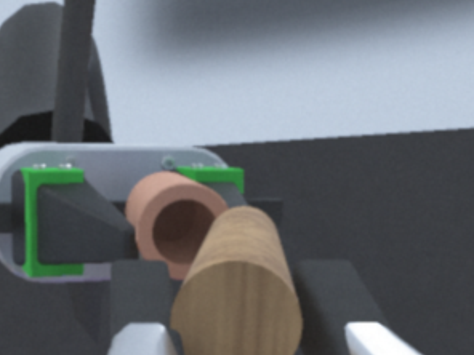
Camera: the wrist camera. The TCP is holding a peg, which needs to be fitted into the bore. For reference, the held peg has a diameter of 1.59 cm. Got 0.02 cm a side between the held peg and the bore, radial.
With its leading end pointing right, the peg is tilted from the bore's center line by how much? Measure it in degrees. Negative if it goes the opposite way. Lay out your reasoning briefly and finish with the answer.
Leading end at (242, 240)
50 mm back along its center line: (239, 277)
If it were straight, that would be at (305, 284)
The difference has a component of 65.2 px left
At about 6.01 px/mm, that's 65.2 / 6.01 = 10.8 mm
Its back end leans asin(10.8 / 50) = 12° that way, so its leading end points right
=> 12
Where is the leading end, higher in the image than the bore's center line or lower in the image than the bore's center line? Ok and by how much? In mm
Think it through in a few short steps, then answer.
Leading end at (242, 240), bore at (185, 232)
Gap along the axis ≈ 8.4 mm
Pushed straight in, it lands at (235, 235)
Its miss has a component of 3.3 px down in the image
Scale that way ≈ 4.06 px/mm
Offset = 3.3 / 4.06 = 0.8 mm
=> 0.8 mm lower
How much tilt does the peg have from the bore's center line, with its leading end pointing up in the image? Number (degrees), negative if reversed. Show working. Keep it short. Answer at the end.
Leading end at (242, 240)
50 mm back along its center line: (239, 277)
If it were straight, that would be at (305, 284)
The difference has a component of 5.6 px up in the image
At about 5.9 px/mm, that's 5.6 / 5.9 = 0.9 mm
Its back end leans asin(0.9 / 50) = 1° that way, so its leading end points down in the image
=> -1
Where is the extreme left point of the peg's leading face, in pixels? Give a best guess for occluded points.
(208, 239)
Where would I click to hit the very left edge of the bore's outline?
(152, 232)
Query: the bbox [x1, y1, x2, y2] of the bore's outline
[152, 199, 218, 264]
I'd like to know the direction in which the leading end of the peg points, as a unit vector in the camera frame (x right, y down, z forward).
[0.21, -0.19, 0.96]
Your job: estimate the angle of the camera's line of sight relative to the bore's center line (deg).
11
